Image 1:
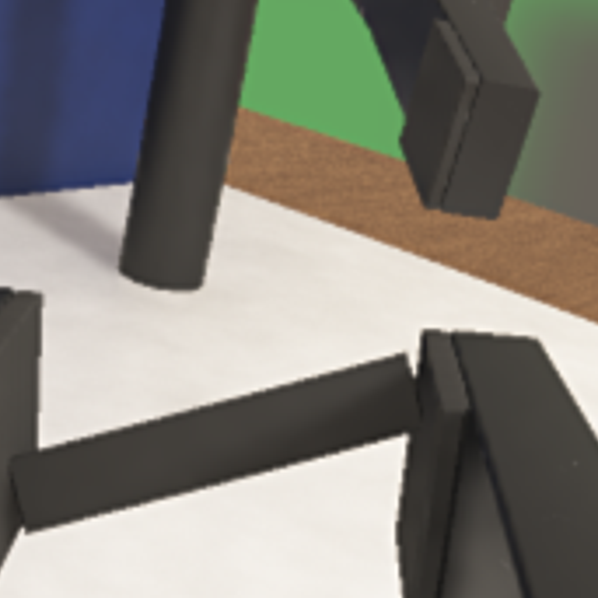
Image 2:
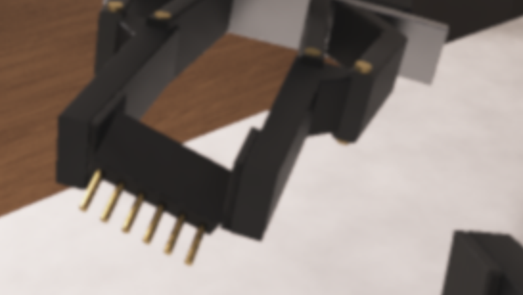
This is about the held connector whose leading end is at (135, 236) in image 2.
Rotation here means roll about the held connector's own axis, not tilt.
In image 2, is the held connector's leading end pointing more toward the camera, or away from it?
toward

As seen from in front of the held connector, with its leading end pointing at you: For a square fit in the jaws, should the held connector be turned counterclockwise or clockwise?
counterclockwise

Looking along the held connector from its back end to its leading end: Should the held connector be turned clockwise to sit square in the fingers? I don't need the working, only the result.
yes

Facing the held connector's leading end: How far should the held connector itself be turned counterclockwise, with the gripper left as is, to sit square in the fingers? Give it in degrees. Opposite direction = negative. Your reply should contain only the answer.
20.4
